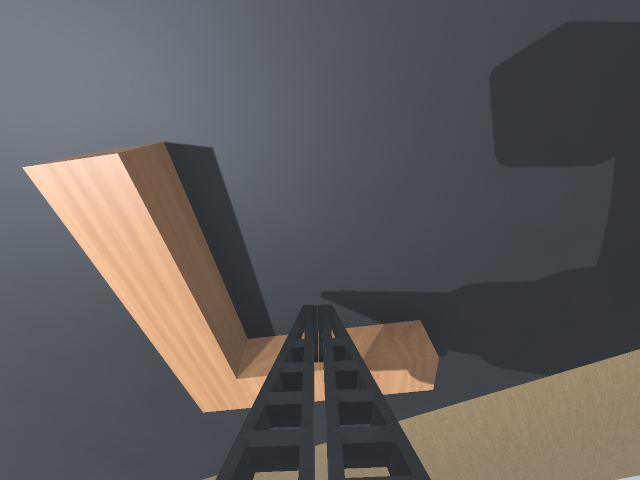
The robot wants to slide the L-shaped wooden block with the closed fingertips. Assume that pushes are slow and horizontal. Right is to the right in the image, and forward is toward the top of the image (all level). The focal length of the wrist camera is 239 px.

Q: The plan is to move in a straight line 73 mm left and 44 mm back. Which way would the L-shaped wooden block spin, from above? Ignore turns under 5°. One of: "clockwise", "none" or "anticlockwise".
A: none

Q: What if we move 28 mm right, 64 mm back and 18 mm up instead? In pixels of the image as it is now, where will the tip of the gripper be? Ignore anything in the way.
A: (370, 420)

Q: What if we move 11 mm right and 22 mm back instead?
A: (339, 339)

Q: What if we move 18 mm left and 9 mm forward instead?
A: (276, 294)

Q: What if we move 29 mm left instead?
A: (253, 309)
